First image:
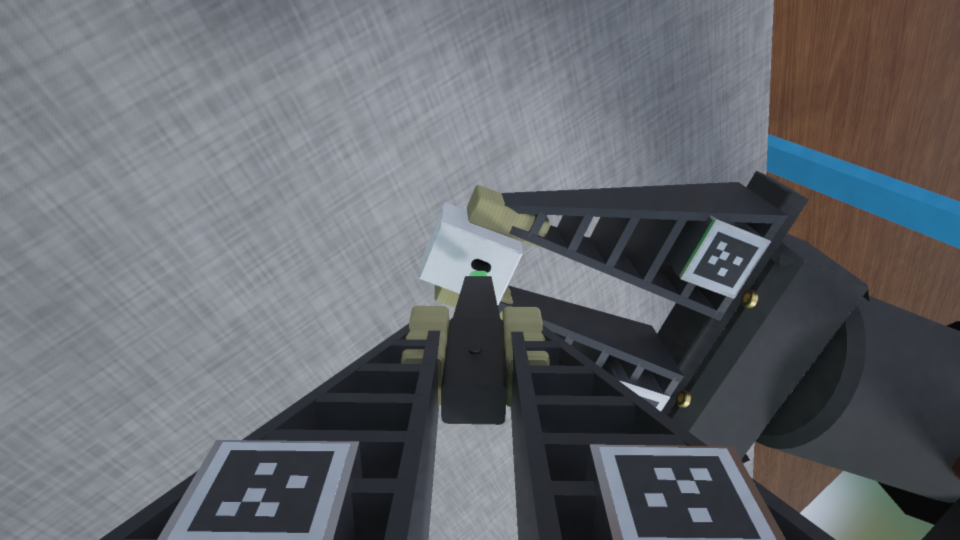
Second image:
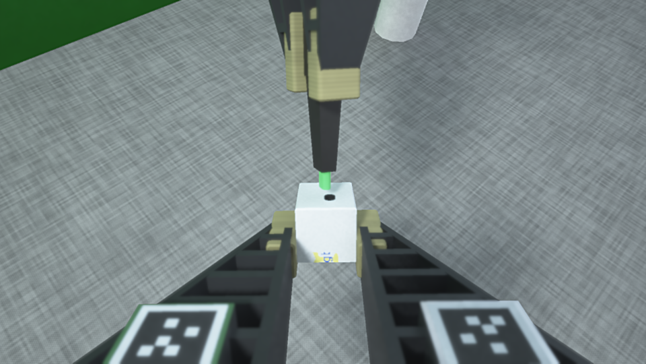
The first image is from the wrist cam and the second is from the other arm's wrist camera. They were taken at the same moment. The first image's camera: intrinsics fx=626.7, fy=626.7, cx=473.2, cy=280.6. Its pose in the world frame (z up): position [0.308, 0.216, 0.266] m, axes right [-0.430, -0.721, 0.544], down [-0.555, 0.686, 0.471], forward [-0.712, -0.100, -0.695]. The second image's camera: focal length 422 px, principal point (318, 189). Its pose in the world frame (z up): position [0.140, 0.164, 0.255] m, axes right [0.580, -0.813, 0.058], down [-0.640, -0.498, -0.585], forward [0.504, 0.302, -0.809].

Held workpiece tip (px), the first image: (478, 275)
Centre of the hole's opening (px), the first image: (481, 266)
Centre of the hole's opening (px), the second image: (329, 197)
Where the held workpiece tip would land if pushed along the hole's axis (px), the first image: (478, 270)
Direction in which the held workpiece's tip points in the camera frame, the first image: [0.02, -0.40, 0.91]
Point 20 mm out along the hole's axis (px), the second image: (329, 126)

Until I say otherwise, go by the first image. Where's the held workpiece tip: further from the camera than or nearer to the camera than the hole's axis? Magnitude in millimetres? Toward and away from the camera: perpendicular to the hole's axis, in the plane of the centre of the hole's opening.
Further, 1 mm

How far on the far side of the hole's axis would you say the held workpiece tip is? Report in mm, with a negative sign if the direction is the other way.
1
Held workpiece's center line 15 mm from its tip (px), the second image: (324, 134)
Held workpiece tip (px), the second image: (324, 187)

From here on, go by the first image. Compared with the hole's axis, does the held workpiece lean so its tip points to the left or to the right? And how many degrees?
Right, 1°
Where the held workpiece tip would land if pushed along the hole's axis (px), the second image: (324, 197)
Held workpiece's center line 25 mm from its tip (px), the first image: (476, 323)

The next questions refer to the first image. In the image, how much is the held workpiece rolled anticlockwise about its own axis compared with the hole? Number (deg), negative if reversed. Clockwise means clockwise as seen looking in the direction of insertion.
22
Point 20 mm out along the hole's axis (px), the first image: (481, 302)

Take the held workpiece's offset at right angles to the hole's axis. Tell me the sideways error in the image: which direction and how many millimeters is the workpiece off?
Left, 1 mm
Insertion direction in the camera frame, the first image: [0.01, -0.41, 0.91]
